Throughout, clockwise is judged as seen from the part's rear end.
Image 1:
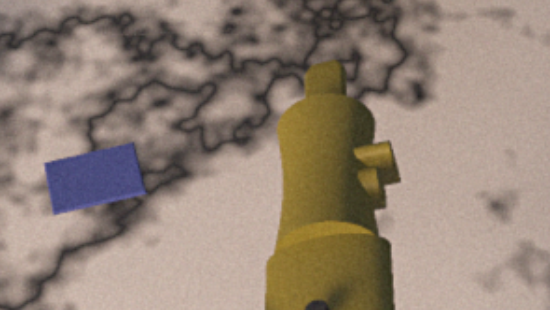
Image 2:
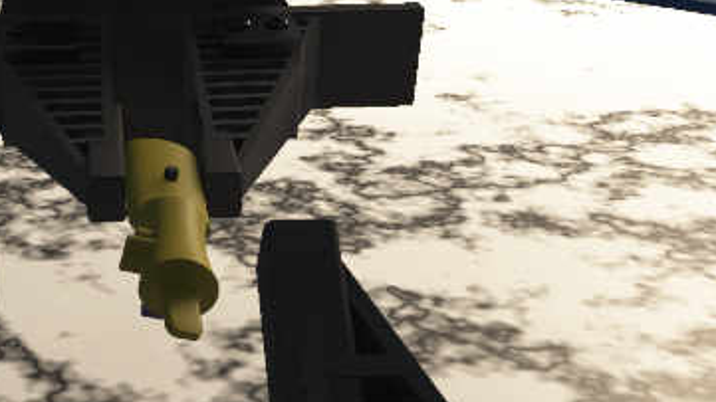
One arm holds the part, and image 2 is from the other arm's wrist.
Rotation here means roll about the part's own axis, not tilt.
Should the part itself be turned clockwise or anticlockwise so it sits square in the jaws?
clockwise
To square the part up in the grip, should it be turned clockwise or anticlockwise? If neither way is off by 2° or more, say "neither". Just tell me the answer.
clockwise
